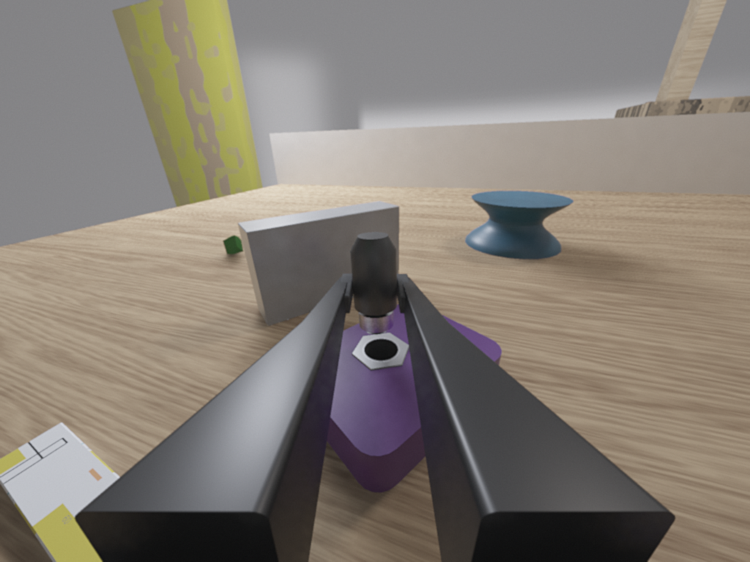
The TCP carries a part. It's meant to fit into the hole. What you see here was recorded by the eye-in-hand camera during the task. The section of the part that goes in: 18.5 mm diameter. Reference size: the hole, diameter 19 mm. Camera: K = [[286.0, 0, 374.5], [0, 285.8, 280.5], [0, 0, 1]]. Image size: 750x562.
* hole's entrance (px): (381, 349)
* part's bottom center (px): (376, 328)
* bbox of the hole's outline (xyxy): [363, 338, 398, 361]
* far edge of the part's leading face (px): (376, 322)
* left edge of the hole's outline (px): (363, 349)
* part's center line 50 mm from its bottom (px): (372, 237)
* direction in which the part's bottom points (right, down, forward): [0.04, 0.93, 0.38]
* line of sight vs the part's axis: 59 degrees
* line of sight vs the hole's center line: 50 degrees
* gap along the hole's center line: 12.1 mm
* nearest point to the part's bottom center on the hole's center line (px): (380, 331)
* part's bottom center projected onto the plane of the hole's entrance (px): (377, 345)
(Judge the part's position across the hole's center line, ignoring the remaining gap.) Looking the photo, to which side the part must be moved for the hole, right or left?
Right
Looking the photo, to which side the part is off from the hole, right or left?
Left
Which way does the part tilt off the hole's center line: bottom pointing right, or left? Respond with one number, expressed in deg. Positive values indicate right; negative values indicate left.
+1
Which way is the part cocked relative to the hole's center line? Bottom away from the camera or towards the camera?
towards
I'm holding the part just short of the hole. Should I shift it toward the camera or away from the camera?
I should shift it toward the camera.
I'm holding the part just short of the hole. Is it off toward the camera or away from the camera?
It's off away from the camera.
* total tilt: 4 degrees
